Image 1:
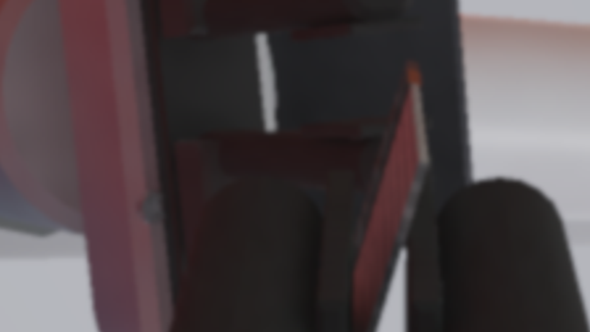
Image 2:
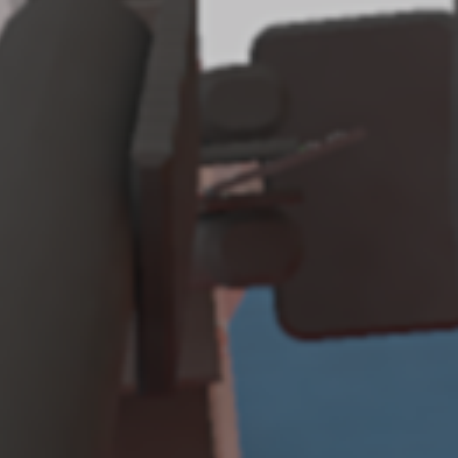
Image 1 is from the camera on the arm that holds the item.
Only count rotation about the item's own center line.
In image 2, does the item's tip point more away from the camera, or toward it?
Toward
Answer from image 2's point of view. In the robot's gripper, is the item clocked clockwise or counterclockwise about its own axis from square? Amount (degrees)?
16 degrees counterclockwise
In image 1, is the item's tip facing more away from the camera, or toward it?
Away
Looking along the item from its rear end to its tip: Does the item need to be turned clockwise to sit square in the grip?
No
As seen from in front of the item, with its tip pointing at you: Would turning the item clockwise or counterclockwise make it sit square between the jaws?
Clockwise
